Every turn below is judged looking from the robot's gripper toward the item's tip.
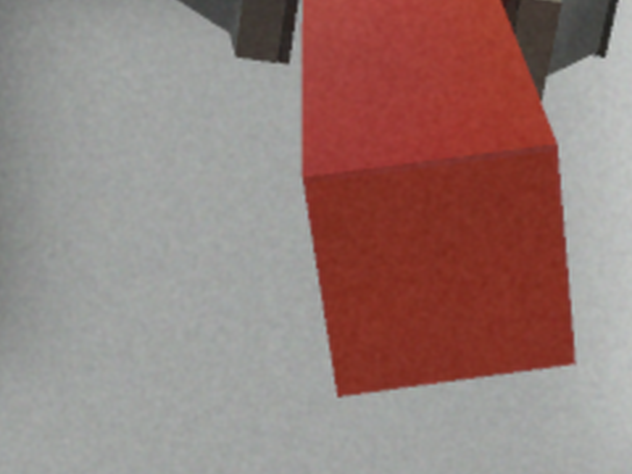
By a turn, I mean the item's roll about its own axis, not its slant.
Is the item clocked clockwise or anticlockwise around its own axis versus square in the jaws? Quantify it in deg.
16° clockwise
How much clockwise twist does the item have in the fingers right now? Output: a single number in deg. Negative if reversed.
16
